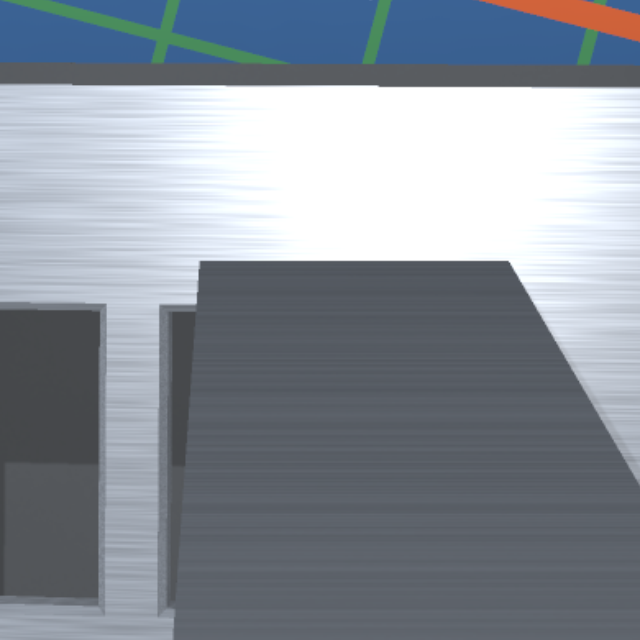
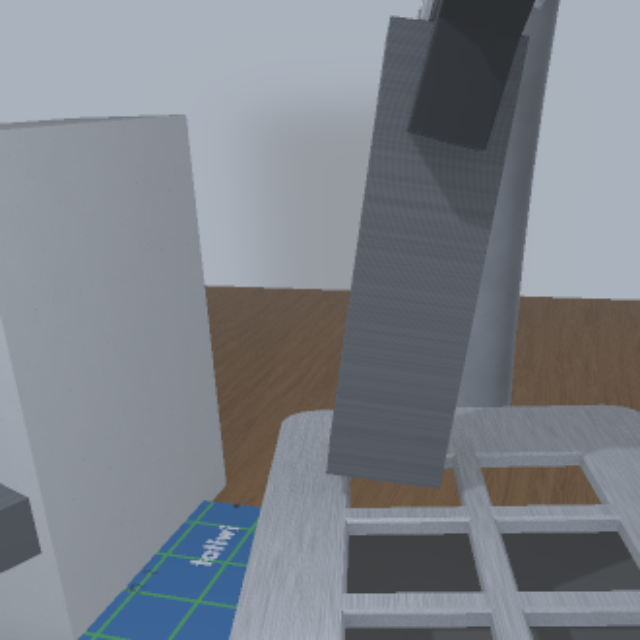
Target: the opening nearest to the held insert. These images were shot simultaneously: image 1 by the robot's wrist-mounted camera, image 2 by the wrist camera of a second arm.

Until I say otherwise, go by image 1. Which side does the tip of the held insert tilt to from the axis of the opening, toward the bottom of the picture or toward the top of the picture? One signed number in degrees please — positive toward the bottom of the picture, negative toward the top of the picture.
-9.6
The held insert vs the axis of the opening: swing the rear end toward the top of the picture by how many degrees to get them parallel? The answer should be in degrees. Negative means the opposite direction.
9.6
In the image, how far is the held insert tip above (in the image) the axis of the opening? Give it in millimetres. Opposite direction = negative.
8
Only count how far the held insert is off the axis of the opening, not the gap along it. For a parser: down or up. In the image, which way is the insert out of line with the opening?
up
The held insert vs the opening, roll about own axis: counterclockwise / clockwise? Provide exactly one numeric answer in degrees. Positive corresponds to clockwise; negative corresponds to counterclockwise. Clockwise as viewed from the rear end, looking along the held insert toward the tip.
0.0
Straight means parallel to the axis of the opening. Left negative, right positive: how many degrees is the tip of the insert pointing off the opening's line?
-4.9°
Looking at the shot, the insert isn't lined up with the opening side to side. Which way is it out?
Right
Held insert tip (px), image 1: [352, 409]
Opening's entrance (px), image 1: [315, 464]
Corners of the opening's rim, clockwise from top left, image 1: [167, 312], [468, 316], [465, 618], [165, 610]
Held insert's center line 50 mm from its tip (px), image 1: [382, 564]
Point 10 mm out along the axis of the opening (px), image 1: [311, 478]
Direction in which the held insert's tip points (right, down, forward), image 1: [0.00, -0.18, 0.98]
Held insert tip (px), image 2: [381, 460]
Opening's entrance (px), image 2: [404, 479]
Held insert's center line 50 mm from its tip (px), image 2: [405, 316]
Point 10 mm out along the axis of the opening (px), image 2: [404, 452]
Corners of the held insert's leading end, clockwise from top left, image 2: [330, 436], [429, 449], [439, 489], [326, 473]
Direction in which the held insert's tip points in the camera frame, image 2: [-0.13, 0.93, 0.35]
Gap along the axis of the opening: 5 mm
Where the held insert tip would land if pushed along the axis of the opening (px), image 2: [381, 473]
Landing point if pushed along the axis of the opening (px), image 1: [353, 403]
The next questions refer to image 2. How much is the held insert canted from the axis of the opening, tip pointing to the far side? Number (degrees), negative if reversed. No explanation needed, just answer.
-5.4
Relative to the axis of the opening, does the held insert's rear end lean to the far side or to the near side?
Far side
